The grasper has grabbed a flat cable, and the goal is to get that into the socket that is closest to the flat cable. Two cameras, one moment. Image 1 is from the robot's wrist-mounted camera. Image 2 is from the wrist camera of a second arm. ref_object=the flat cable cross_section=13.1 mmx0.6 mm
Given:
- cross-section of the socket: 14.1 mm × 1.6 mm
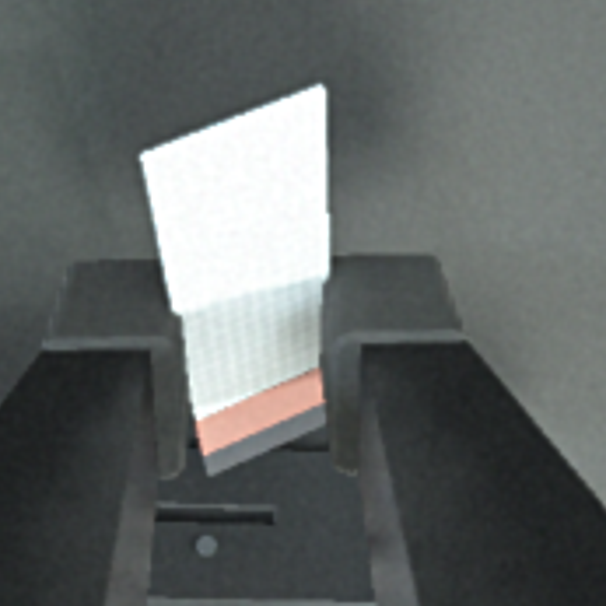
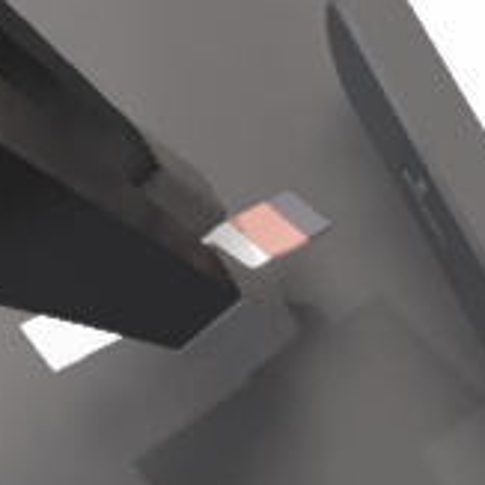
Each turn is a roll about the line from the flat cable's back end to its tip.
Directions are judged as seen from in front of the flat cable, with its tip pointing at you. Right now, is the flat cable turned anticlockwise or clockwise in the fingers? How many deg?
clockwise, 24.5°

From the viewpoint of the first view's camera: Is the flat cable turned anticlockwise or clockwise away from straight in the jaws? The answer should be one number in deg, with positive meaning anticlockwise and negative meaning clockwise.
24.5

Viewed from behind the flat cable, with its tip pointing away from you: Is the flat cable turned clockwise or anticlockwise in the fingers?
anticlockwise

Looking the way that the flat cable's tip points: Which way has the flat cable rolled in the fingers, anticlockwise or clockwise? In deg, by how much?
anticlockwise, 24.5°

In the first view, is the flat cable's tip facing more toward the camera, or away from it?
away
